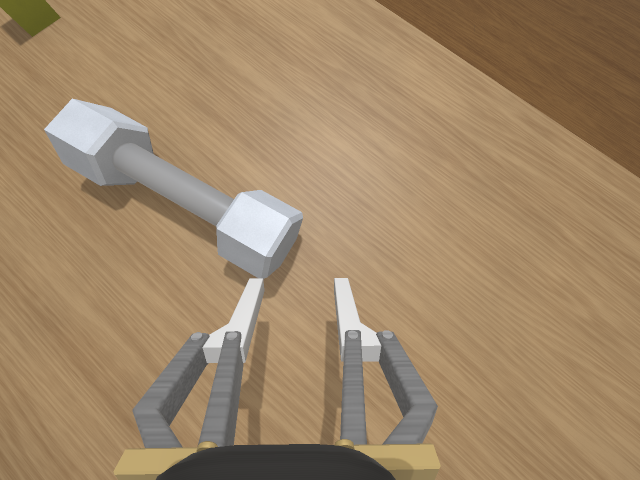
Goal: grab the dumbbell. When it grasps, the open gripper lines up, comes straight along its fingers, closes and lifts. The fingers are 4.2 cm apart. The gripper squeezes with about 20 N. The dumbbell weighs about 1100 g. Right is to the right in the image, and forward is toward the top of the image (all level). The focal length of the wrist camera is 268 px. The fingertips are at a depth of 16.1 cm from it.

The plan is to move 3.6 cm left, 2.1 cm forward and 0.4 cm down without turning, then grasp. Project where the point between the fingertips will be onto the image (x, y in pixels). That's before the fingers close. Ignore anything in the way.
(243, 250)

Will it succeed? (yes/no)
no
